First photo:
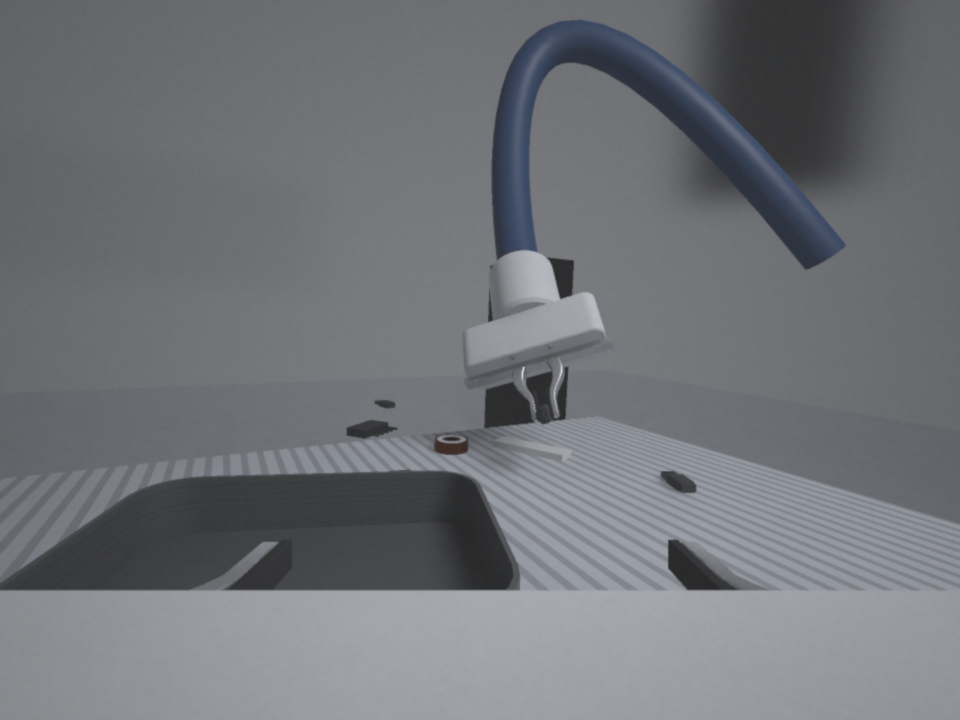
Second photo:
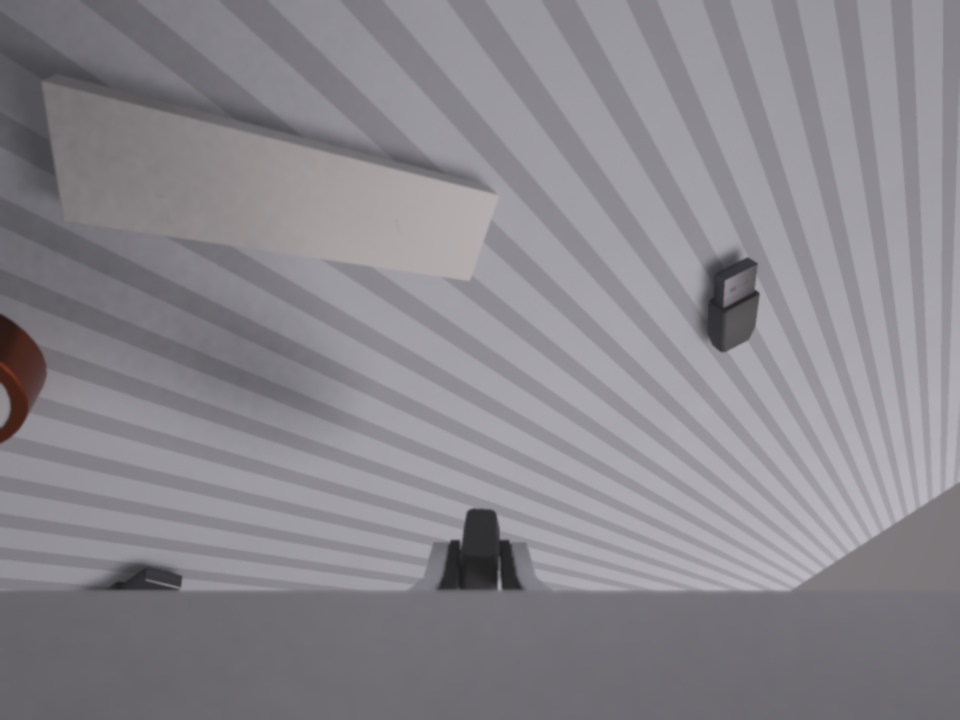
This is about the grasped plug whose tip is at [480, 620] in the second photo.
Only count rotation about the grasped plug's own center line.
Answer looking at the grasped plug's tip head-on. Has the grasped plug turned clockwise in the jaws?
no
